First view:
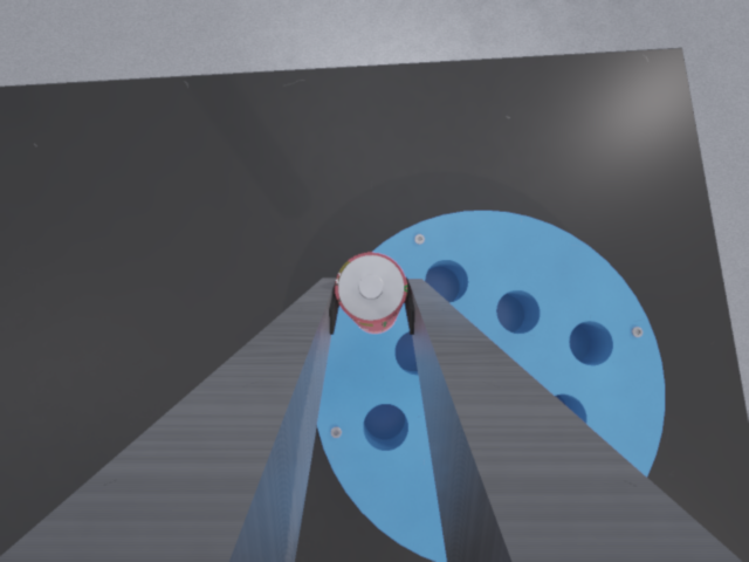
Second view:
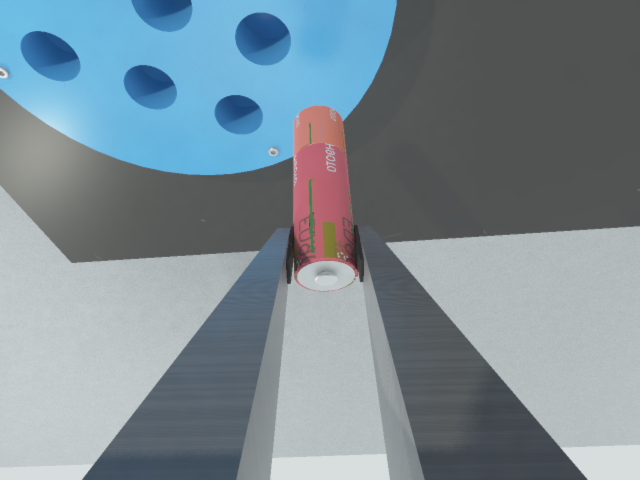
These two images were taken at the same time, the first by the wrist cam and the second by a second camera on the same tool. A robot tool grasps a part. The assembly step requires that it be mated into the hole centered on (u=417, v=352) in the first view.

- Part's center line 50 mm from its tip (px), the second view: [323, 234]
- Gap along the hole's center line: 28.6 mm
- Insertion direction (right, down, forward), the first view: [-0.01, 0.13, 0.99]
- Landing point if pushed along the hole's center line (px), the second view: [317, 80]
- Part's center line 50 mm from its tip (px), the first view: [372, 295]
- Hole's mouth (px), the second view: [263, 40]
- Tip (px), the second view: [318, 124]
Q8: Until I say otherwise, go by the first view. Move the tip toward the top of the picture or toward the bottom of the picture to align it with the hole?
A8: Down
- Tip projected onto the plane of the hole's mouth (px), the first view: [374, 314]
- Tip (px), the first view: [375, 311]
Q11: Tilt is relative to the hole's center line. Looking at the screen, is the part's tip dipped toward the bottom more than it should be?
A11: Yes
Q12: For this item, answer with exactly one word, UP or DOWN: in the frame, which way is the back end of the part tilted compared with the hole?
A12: UP
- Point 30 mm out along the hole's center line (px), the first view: [425, 355]
